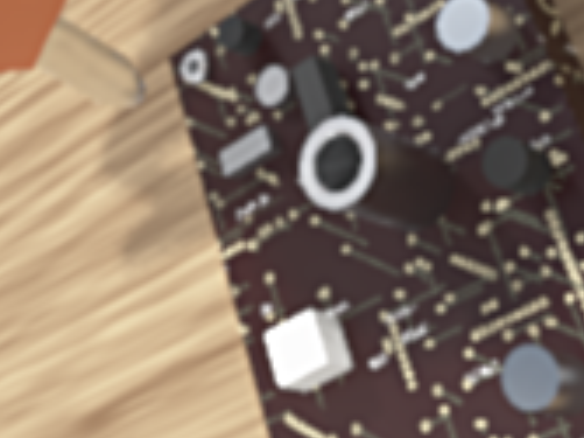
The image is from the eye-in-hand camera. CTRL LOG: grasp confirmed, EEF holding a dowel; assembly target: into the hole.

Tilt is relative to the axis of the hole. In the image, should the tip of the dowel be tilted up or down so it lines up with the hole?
up
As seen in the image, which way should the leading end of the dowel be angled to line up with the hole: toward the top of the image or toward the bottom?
top
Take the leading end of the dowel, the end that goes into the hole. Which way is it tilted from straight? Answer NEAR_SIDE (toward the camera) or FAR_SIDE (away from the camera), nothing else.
NEAR_SIDE
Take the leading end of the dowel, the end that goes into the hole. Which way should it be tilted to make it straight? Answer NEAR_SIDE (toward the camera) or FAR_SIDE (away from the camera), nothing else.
FAR_SIDE
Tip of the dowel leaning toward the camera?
Yes
